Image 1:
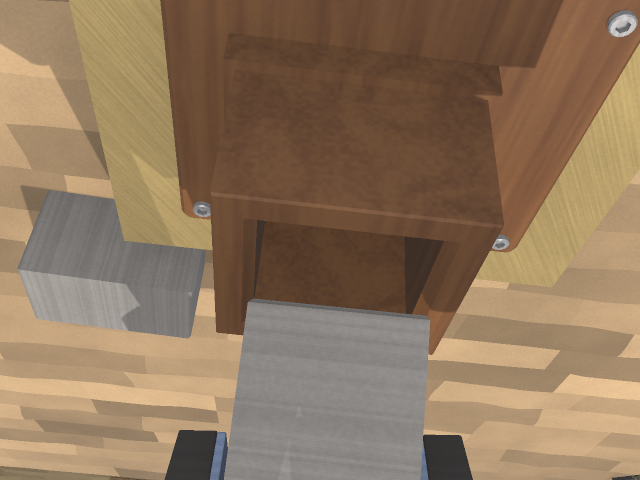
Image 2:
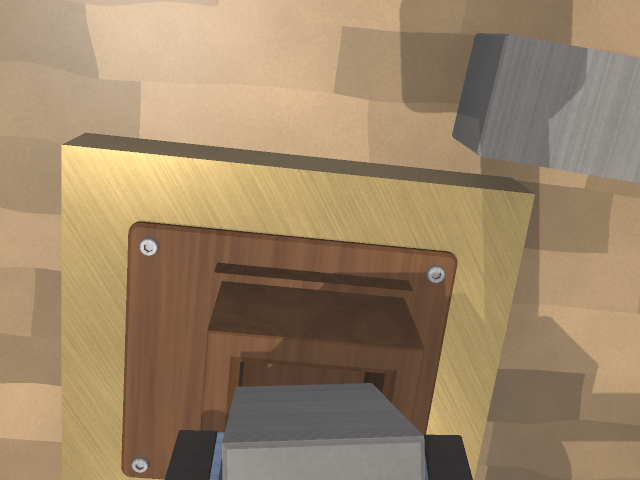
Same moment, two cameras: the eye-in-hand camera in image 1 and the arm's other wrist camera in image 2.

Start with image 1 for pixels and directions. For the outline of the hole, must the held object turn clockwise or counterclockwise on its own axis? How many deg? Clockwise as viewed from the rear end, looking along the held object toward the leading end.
Clockwise, 6.1 degrees

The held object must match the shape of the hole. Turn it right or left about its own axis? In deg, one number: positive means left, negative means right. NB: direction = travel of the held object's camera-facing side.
-6.1

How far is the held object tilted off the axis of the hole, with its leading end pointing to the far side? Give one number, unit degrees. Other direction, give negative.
-20.5

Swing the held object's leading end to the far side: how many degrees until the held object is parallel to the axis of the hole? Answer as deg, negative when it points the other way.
20.5

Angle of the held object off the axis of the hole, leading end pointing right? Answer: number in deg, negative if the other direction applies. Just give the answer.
2.8

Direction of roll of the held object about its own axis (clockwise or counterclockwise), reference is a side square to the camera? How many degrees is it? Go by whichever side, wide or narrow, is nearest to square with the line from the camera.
Counterclockwise, 1.0 degrees

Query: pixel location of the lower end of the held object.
(339, 320)

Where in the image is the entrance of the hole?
(339, 288)

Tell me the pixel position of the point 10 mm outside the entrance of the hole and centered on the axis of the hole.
(336, 338)

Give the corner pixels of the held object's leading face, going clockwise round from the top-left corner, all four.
(253, 298), (425, 315), (408, 337), (271, 323)

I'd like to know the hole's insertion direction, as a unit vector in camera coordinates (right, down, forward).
[0.06, -0.81, 0.59]

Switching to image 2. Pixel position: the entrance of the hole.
(305, 435)

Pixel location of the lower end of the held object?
(304, 453)

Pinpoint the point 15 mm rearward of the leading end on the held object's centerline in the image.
(310, 475)

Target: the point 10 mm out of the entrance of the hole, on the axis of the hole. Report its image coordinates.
(306, 465)

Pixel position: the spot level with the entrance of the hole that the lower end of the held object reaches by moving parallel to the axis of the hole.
(304, 434)

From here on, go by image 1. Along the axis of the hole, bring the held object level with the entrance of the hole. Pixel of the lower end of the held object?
(340, 288)
